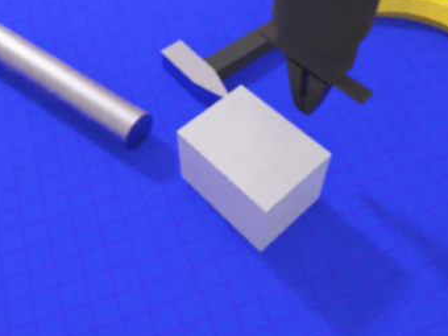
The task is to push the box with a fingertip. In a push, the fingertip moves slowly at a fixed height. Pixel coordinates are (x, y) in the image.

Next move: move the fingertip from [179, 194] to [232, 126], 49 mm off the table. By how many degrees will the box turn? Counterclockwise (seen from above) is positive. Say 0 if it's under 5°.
-37
